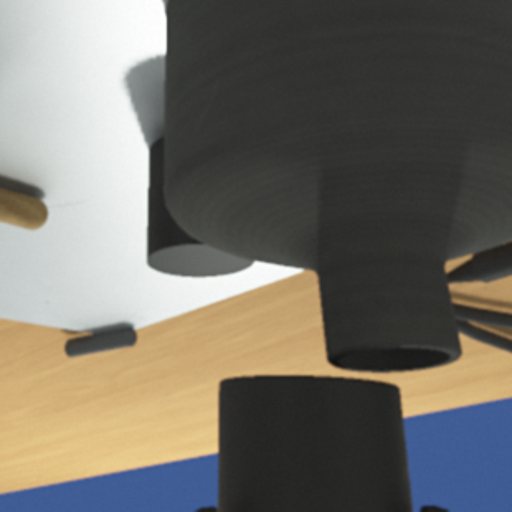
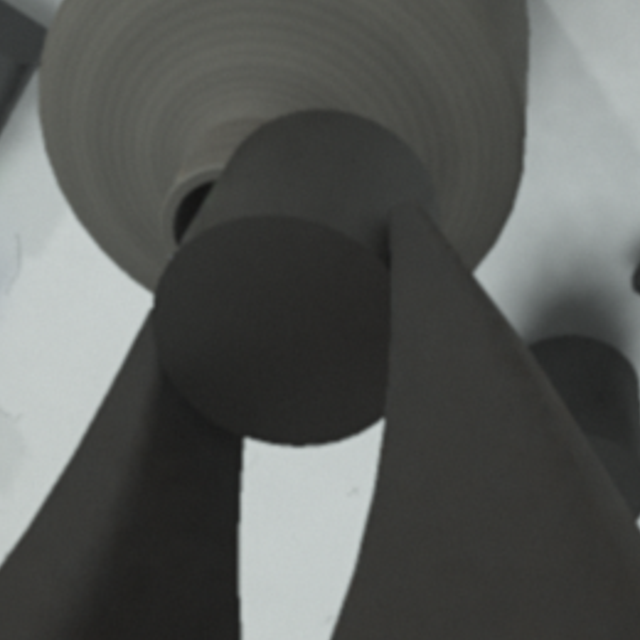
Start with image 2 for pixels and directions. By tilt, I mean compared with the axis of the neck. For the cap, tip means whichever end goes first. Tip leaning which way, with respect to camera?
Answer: Away from the camera.
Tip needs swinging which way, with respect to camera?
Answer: Toward the camera.
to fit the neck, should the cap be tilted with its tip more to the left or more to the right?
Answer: left
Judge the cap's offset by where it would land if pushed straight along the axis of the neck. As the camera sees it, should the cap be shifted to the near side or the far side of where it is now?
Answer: the far side
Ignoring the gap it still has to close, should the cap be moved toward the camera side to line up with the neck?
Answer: No
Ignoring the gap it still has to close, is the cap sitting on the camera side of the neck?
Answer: Yes
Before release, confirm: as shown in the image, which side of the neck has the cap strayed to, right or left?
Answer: Right
